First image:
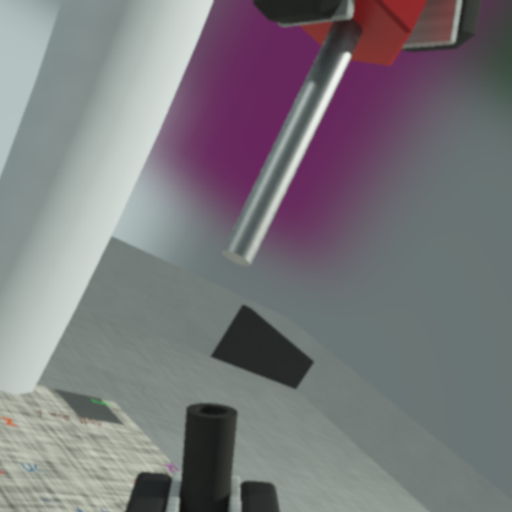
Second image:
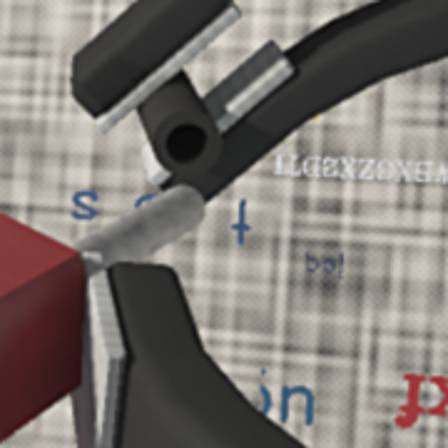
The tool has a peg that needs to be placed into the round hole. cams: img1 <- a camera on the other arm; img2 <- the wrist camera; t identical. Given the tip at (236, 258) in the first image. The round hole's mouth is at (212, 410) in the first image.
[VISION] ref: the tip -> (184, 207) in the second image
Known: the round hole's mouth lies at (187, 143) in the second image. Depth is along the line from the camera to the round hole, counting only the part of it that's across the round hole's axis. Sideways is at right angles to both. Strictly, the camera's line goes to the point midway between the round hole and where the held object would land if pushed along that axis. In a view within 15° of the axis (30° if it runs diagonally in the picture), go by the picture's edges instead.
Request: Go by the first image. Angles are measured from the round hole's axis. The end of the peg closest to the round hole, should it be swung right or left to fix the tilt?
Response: It should be swung right.
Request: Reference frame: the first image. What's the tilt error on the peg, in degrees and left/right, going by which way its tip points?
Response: 20.7° left
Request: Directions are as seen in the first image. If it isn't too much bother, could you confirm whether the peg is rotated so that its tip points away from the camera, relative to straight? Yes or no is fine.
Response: No
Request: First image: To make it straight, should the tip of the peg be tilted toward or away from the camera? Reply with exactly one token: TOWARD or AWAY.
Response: AWAY
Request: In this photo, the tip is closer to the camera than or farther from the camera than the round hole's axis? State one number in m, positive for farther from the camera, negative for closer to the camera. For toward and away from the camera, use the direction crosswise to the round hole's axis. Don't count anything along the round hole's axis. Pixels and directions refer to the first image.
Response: 0.0026
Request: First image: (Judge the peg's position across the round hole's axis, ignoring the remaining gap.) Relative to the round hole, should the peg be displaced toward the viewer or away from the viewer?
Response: Toward the viewer
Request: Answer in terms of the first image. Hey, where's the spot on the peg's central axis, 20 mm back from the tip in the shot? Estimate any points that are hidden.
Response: (296, 134)
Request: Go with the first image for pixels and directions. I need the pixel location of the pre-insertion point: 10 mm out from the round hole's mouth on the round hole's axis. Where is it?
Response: (217, 344)
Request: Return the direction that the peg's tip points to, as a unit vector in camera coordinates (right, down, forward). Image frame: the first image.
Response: [-0.44, 0.90, -0.02]
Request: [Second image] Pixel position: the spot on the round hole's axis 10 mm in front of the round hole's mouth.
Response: (199, 168)
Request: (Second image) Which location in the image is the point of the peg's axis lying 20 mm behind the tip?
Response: (95, 259)
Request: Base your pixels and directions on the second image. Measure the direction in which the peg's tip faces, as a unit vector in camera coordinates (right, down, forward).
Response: [0.57, -0.21, 0.80]
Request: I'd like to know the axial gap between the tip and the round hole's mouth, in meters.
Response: 0.0221
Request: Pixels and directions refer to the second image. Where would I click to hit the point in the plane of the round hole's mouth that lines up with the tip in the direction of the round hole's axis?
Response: (159, 149)
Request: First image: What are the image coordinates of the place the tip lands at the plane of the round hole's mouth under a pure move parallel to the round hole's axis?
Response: (222, 406)
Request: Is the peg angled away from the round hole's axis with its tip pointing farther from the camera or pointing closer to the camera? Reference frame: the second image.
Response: Farther
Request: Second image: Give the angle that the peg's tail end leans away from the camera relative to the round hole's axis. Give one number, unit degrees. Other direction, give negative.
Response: -15.0
